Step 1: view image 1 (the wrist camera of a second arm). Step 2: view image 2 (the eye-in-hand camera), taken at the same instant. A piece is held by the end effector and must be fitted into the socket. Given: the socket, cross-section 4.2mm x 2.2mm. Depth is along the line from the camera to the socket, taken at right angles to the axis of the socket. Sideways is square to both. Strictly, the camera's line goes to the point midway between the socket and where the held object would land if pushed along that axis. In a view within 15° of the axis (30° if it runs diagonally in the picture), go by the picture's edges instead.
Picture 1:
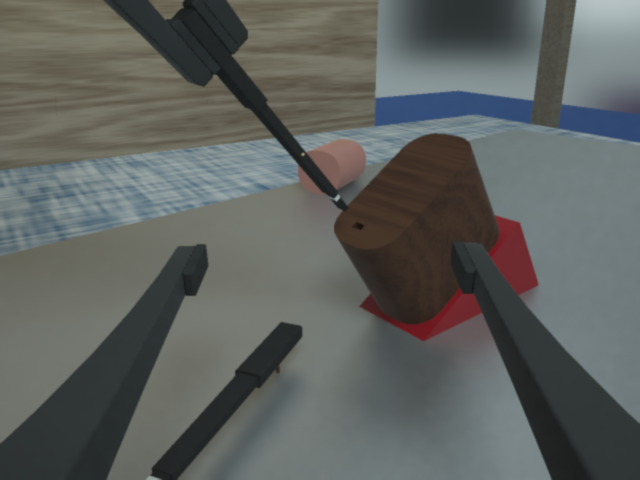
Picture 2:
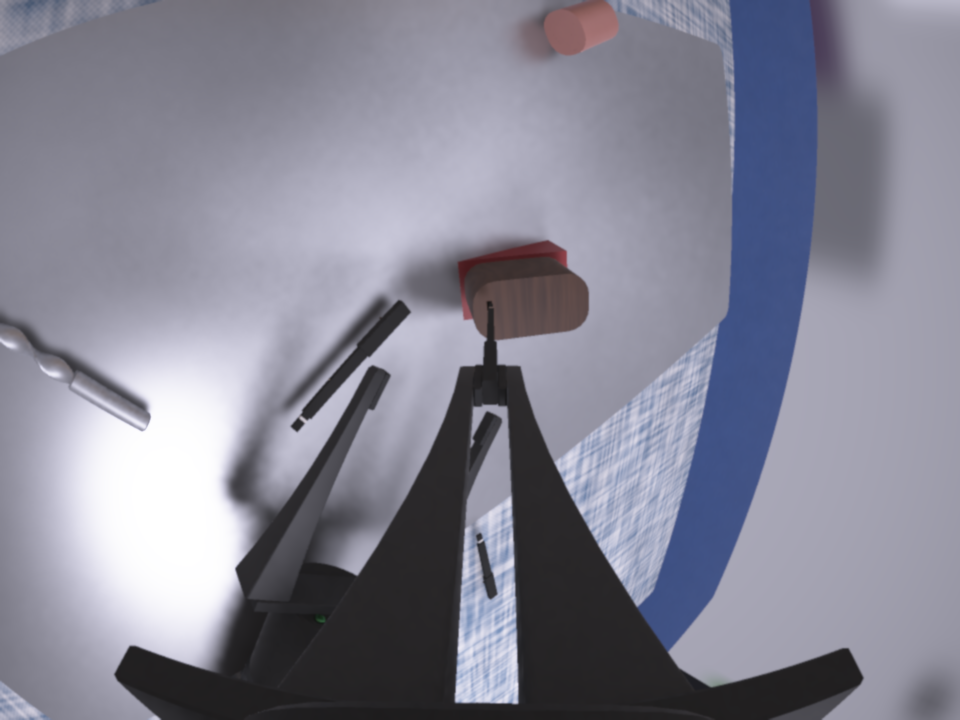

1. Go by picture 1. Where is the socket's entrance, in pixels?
(357, 225)

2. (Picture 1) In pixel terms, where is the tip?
(343, 207)

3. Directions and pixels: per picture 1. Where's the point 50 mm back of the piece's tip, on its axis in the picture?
(241, 85)

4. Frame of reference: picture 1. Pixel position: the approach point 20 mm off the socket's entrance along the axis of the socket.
(330, 177)

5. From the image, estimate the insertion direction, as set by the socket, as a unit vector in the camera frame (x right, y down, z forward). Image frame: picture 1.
[0.42, 0.67, 0.61]

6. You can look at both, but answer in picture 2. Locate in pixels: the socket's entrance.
(489, 305)

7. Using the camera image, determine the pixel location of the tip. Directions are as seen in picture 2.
(491, 307)

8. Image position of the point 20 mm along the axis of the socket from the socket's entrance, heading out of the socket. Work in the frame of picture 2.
(497, 321)

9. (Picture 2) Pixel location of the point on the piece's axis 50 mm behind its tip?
(490, 359)

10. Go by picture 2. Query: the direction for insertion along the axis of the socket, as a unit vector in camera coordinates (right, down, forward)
[-0.14, -0.40, 0.90]

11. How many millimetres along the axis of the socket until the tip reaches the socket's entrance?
7.6 mm

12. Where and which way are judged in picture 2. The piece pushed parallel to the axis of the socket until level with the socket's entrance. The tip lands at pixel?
(488, 302)

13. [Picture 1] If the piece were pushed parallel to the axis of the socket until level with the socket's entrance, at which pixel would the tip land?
(353, 225)

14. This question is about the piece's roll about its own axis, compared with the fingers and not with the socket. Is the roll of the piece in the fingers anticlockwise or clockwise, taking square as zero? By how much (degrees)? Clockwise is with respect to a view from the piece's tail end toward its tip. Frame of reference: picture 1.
Unclear from this view: probably between 8° clockwise and 20° anticlockwise. I'd look again from closer, or from another side.

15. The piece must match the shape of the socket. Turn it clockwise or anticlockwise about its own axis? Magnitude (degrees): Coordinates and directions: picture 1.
Can't tell exactly from this view: probably between 0° and 28° anticlockwise. A closer look or another angle would help.

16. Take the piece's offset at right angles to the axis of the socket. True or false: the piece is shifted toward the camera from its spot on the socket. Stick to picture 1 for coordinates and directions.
False

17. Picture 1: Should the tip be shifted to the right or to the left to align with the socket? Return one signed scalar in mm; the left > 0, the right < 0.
-1.1

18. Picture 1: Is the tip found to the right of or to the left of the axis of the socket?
Left

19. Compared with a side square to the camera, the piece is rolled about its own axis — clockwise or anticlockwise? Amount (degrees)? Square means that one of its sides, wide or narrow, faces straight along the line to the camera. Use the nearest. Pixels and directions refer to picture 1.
Can't tell exactly from this view: somewhere between 7° anticlockwise and 39° anticlockwise. A closer look or another angle would help.

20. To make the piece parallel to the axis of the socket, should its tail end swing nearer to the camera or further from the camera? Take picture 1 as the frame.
Further

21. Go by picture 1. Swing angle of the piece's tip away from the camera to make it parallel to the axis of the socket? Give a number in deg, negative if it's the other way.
-4

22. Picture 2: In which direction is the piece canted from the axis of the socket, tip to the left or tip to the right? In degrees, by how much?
Right, 8°

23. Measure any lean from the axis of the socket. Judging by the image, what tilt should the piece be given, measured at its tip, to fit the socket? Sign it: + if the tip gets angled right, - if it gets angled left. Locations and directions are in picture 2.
-8°
